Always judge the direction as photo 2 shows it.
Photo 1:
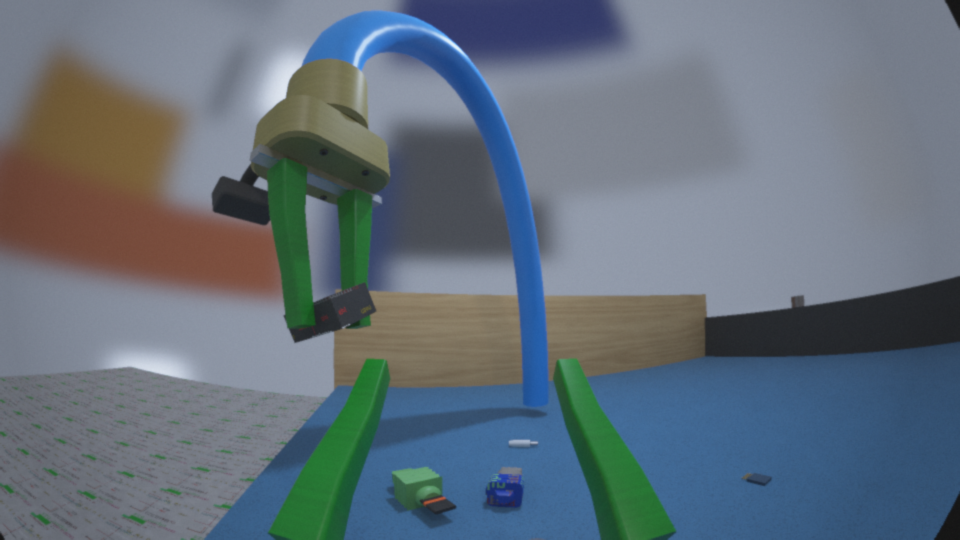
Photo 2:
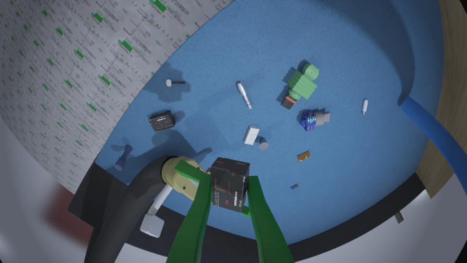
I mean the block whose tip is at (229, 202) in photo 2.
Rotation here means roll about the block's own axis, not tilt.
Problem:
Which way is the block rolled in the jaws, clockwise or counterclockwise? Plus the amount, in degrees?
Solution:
clockwise, 20°
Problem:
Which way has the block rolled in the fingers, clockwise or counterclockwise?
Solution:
clockwise
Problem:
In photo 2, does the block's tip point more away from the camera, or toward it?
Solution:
away
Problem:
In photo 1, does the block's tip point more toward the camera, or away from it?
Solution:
toward
